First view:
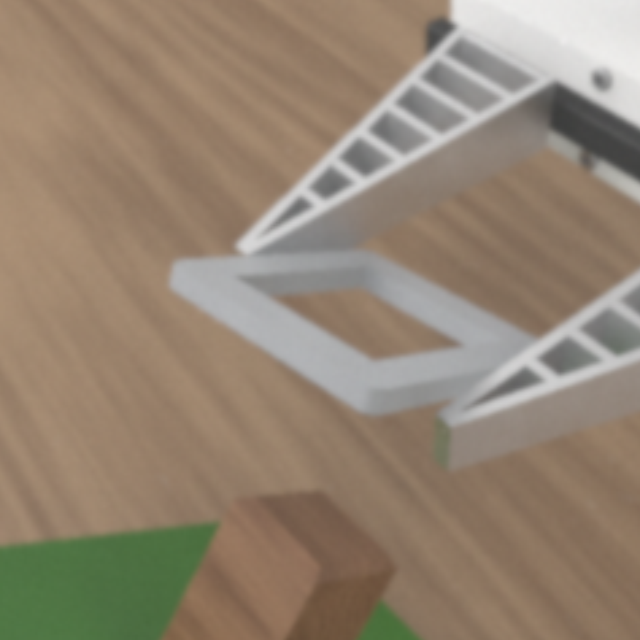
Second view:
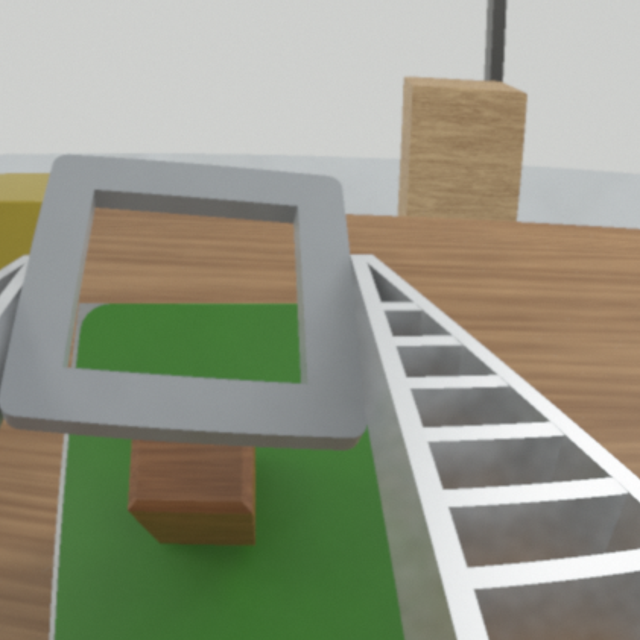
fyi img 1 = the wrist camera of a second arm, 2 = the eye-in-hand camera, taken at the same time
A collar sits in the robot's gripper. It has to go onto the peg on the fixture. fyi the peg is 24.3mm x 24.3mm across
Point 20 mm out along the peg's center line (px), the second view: [179, 419]
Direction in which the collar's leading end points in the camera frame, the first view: [-0.24, 0.91, 0.35]
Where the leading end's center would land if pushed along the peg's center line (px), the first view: [264, 521]
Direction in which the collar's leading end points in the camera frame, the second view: [-0.14, 0.60, 0.78]
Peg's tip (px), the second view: [190, 450]
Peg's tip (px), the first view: [321, 525]
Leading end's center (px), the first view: [364, 331]
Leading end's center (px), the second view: [189, 296]
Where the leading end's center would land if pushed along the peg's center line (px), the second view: [207, 388]
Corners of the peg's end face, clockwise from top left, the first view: [252, 496], [322, 490], [389, 554], [320, 566]
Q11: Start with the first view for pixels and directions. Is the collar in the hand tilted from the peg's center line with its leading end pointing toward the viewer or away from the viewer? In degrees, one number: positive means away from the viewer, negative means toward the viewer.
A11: 3
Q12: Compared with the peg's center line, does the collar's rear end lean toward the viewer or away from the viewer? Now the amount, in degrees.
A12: 3° toward
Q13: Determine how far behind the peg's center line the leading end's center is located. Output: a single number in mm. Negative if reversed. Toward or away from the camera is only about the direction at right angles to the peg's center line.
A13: -9.3
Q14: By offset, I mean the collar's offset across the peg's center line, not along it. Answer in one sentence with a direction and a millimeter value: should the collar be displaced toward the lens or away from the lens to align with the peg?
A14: It should be displaced 9.3 mm away from the lens.
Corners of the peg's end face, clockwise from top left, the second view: [142, 401], [242, 402], [241, 501], [136, 499]
